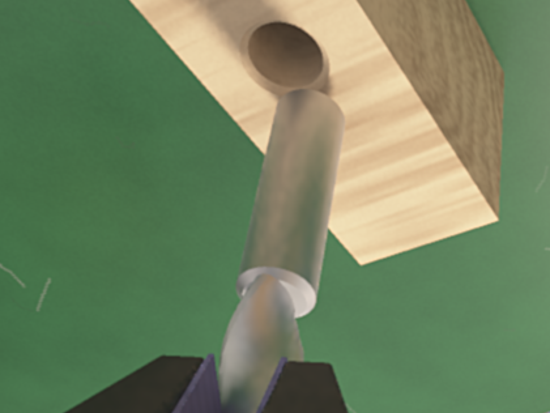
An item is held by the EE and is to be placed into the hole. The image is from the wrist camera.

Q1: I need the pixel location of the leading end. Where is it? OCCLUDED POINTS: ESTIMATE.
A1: [311, 113]

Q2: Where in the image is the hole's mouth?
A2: [284, 60]

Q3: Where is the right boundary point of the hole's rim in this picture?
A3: [322, 72]

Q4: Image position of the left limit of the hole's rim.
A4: [246, 48]

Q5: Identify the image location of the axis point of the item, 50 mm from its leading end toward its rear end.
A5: [263, 355]

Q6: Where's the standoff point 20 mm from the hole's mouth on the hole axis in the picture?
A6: [265, 146]

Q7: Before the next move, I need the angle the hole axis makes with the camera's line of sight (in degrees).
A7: 38.8 degrees

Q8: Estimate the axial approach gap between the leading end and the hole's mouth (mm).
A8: 3.0 mm

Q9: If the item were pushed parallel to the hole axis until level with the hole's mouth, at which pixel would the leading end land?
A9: [313, 101]

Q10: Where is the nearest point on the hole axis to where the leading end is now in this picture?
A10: [282, 72]

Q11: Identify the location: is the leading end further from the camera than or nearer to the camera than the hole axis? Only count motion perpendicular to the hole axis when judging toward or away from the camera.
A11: further

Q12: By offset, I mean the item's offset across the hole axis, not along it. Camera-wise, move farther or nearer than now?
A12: Nearer

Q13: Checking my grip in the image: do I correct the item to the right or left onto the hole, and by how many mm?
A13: Left, 5.8 mm

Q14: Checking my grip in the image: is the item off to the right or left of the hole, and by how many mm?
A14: Right, 5.8 mm

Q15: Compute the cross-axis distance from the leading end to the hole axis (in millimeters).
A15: 8.5 mm
